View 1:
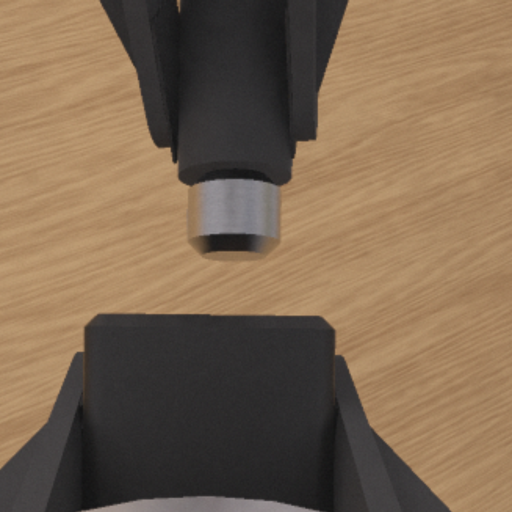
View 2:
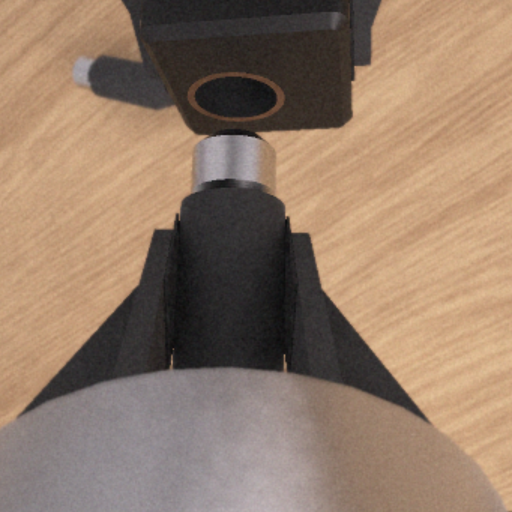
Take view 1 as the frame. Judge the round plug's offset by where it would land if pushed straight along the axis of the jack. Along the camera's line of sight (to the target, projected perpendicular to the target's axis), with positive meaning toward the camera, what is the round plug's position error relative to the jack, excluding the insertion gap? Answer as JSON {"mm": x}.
{"mm": 3.4}
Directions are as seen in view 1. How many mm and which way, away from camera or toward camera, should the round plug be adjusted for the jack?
3.4 mm away from the camera.
